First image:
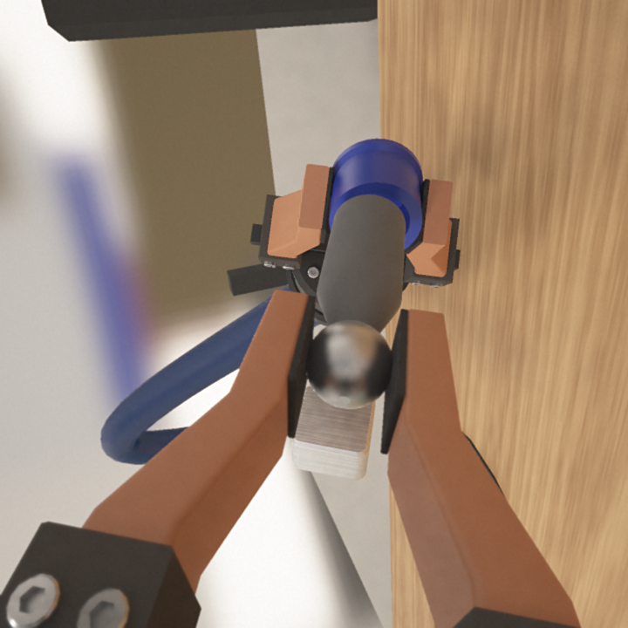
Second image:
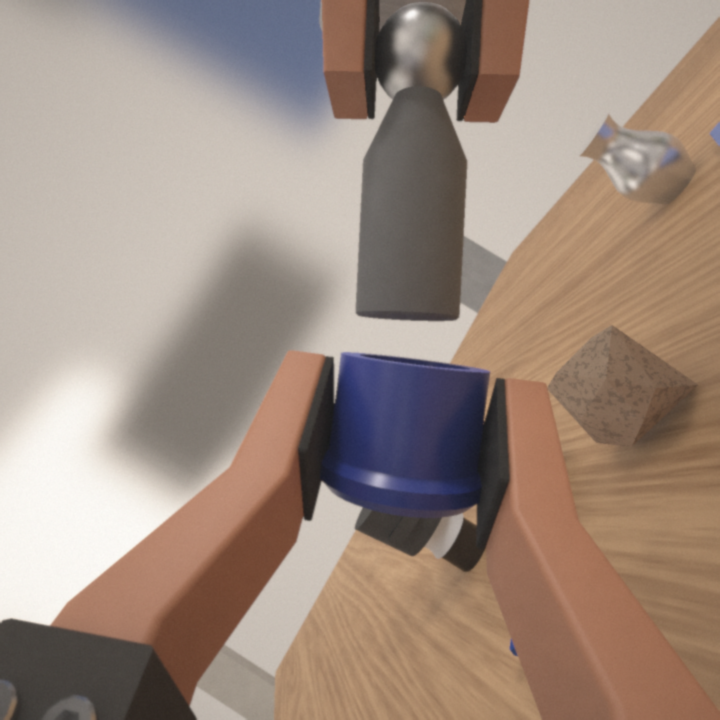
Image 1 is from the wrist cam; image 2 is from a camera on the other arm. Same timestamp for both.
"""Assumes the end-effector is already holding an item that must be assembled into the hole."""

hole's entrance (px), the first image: (375, 222)
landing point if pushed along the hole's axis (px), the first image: (369, 208)

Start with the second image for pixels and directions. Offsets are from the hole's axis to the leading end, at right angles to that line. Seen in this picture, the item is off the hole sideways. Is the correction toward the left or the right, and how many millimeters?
Toward the right, 2.4 mm

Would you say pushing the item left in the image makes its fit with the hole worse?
Yes
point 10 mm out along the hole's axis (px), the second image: (421, 306)

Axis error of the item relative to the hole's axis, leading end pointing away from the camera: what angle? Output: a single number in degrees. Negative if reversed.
-2

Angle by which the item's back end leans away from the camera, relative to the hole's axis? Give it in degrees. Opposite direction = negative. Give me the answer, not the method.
2
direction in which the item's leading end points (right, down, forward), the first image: [0.17, -0.69, 0.70]
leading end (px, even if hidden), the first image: (369, 225)
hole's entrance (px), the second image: (414, 361)
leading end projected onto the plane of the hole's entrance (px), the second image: (401, 358)
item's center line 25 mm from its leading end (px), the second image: (413, 185)

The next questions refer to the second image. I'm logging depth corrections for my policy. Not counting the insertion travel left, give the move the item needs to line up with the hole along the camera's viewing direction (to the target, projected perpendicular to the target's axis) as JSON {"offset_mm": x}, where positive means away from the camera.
{"offset_mm": -4.6}

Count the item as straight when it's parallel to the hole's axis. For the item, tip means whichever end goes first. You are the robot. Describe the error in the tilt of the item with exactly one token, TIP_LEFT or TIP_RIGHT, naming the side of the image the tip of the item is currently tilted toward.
TIP_RIGHT

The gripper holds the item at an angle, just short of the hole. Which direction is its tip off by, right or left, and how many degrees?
Right, 4 degrees
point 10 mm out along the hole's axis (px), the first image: (375, 244)
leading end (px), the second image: (406, 317)
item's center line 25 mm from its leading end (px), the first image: (360, 285)
